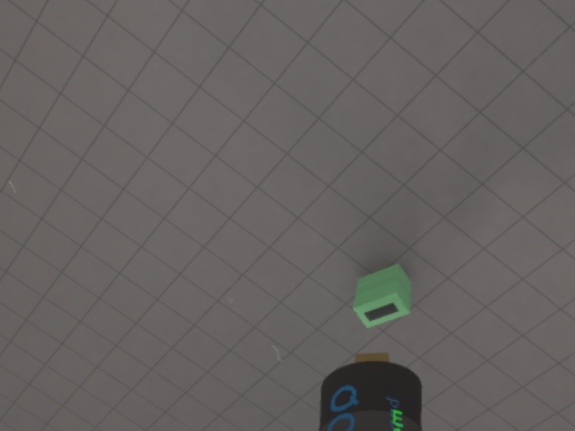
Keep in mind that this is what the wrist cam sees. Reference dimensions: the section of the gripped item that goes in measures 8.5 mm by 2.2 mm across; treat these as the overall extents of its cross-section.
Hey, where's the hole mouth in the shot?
[381, 312]
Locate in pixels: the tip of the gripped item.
[372, 356]
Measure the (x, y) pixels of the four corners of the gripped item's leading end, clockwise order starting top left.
[356, 353], [387, 352], [388, 359], [356, 361]
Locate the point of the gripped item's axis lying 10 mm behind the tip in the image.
[371, 400]
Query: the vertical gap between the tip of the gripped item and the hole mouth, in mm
10.6
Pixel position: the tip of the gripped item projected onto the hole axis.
[376, 352]
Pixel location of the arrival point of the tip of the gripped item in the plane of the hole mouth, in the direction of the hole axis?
[377, 316]
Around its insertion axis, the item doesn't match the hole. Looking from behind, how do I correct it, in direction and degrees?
Counter-clockwise by 26°
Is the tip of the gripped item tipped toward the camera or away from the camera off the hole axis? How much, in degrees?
6° away
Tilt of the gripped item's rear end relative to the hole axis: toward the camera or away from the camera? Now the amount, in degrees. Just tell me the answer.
6° toward
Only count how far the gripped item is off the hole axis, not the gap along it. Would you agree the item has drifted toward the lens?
No
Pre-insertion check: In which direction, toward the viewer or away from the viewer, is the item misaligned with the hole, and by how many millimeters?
Away from the viewer, 1.7 mm
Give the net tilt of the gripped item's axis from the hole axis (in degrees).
8
